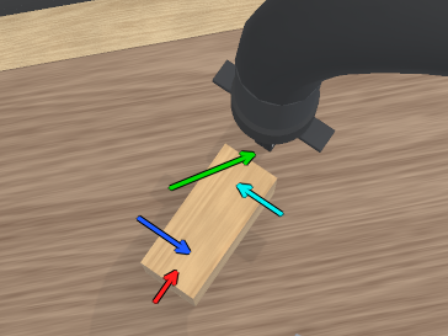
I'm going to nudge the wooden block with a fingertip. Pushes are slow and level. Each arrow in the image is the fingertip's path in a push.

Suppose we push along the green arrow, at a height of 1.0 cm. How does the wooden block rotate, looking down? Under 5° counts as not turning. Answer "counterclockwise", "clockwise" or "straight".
clockwise

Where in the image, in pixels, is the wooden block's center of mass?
(209, 226)

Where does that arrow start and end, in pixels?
From (171, 187) to (252, 154)
